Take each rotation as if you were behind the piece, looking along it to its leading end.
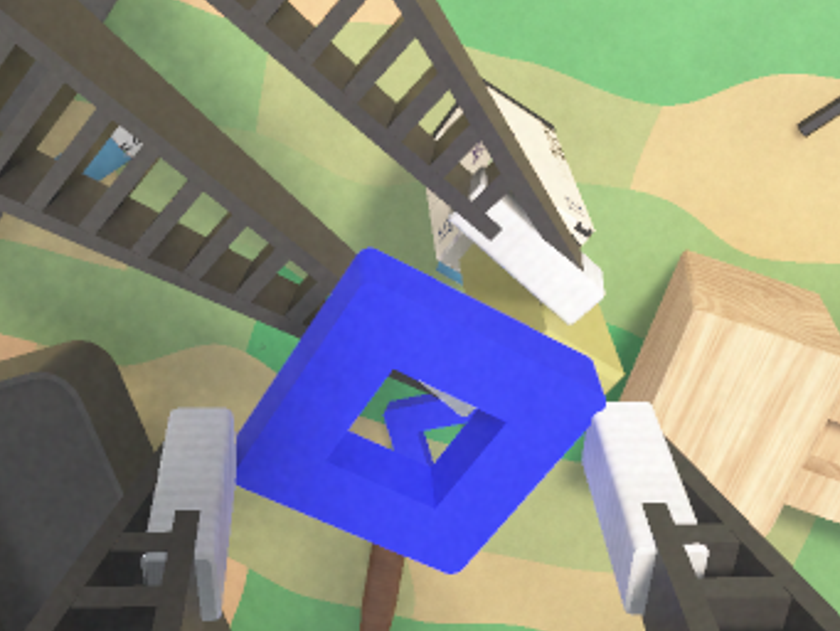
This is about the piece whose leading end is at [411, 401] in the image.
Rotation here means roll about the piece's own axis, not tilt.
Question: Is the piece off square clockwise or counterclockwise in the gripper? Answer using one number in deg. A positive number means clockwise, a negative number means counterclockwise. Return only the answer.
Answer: 31
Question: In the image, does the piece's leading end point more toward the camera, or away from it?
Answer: Away
